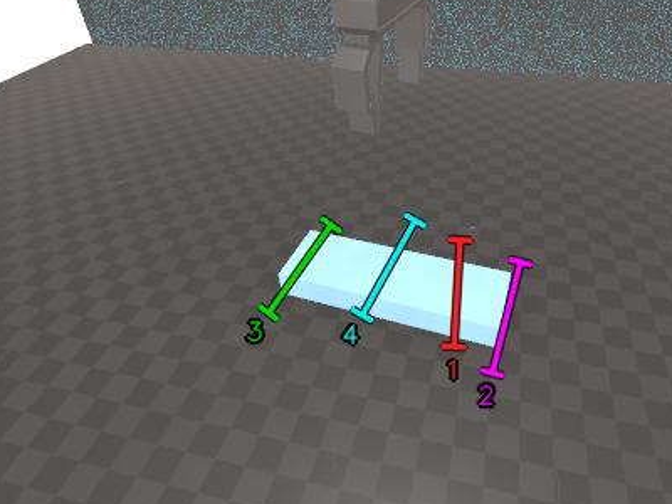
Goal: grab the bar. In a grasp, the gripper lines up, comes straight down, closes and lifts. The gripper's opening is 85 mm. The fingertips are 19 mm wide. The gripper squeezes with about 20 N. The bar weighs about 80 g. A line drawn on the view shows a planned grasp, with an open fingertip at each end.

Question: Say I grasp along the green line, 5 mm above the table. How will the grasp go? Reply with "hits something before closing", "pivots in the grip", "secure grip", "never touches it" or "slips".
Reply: secure grip
